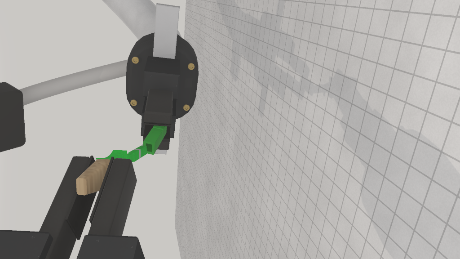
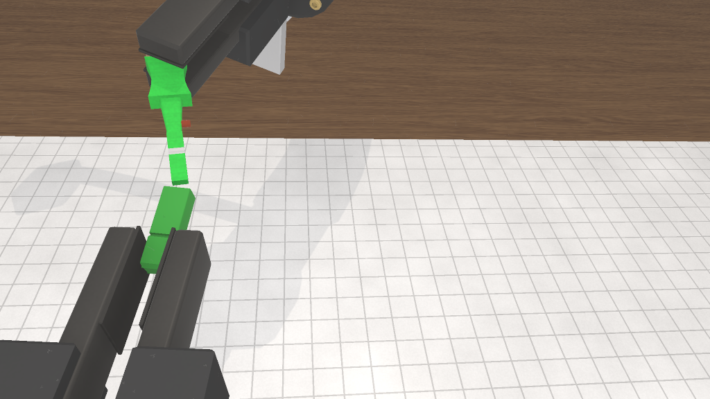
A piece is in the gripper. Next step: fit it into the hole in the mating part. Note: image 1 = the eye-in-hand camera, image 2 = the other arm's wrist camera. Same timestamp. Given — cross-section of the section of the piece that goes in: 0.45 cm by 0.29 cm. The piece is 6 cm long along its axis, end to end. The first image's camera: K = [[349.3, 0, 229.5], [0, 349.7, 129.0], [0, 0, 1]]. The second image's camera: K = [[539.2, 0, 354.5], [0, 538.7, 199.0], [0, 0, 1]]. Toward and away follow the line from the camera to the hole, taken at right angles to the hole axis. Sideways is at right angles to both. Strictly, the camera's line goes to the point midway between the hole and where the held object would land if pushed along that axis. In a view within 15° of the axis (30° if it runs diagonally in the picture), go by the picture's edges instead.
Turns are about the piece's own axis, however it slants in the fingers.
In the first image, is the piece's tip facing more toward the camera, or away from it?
away

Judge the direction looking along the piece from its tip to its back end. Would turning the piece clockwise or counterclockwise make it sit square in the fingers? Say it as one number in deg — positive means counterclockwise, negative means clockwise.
1.6

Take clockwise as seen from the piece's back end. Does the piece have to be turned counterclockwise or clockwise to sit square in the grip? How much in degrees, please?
clockwise, 1.6°
